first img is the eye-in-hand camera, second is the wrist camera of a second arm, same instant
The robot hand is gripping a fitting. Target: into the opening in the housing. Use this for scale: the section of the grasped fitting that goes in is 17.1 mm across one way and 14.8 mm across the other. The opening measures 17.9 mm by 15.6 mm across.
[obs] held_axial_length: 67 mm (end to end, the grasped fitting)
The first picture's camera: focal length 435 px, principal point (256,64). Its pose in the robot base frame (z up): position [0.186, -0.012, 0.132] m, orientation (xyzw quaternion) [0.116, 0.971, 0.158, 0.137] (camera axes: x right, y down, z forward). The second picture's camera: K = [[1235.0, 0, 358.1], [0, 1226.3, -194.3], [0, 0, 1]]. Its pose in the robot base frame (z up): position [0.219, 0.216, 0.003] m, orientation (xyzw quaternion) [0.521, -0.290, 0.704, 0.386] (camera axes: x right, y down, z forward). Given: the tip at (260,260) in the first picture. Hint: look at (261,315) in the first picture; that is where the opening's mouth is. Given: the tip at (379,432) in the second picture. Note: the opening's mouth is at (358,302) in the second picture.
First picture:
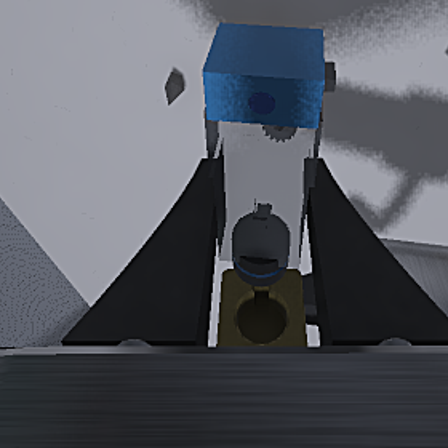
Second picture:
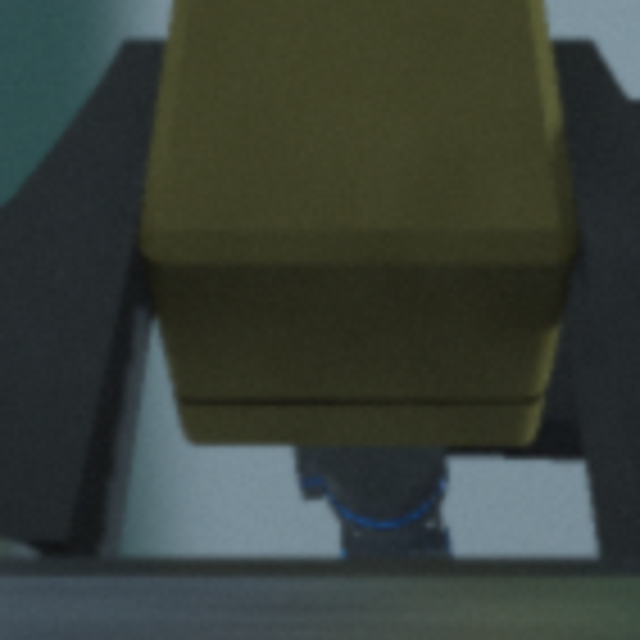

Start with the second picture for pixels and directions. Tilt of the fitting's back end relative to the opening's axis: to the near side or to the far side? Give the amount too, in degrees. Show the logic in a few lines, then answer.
Tip at (379,432)
30 mm back along its center line: (393,536)
If it were straight, that would be at (377,529)
The difference has a component of 6.7 px to the near side
At about 8.66 px/mm, that's 6.7 / 8.66 = 0.8 mm
Its back end leans asin(0.8 / 30) = 2° that way, so its tip points to the far side
Answer: near side, 2 degrees

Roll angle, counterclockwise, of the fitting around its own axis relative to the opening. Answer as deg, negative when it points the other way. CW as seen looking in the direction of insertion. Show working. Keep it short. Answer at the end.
Across its tip, its midline runs from (307,442) to (452,422)
Matched to the opening, that would run from (307,434) to (453,430)
So it's rolled about 6° clockwise
Answer: -6

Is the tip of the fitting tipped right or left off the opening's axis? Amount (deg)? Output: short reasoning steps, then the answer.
Tip at (379,432)
30 mm back along its center line: (393,536)
If it were straight, that would be at (377,529)
The difference has a component of 16.3 px right
At about 7.89 px/mm, that's 16.3 / 7.89 = 2.1 mm
Its back end leans asin(2.1 / 30) = 4° that way, so its tip points left
Answer: left, 4 degrees

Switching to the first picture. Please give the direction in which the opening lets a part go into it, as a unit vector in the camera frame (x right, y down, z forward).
[0.01, 0.85, 0.52]

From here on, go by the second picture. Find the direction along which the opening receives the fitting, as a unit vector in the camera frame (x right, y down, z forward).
[0.00, -0.75, -0.66]

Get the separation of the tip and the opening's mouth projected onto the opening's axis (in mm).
30.3 mm

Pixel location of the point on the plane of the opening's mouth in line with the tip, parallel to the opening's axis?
(383,301)

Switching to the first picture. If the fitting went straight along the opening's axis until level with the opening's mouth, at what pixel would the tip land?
(261,323)
